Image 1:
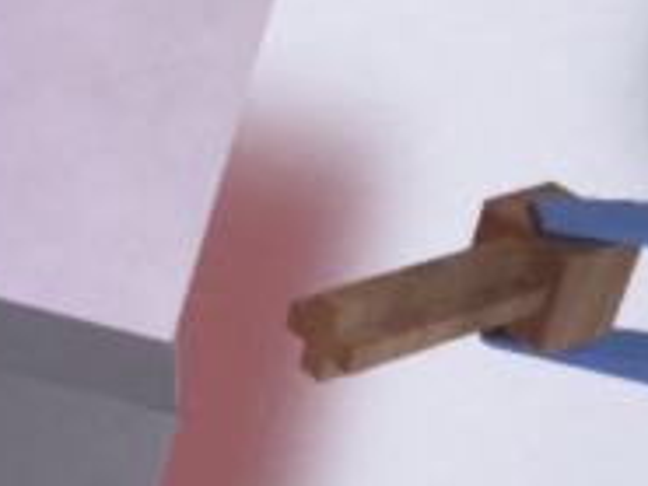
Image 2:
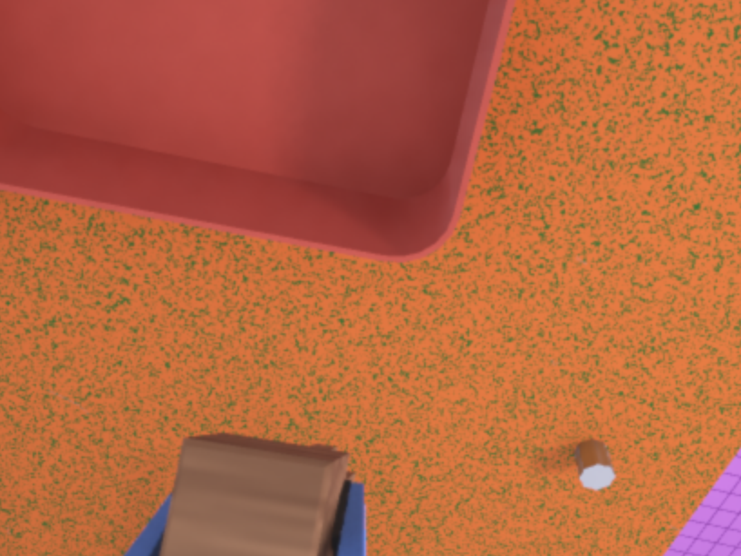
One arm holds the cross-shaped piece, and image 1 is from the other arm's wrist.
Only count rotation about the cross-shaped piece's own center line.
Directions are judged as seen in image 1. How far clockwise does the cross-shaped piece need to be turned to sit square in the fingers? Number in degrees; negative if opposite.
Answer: 9
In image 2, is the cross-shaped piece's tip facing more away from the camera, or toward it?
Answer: away
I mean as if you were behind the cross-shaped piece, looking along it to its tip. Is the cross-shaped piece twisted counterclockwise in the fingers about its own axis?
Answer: no
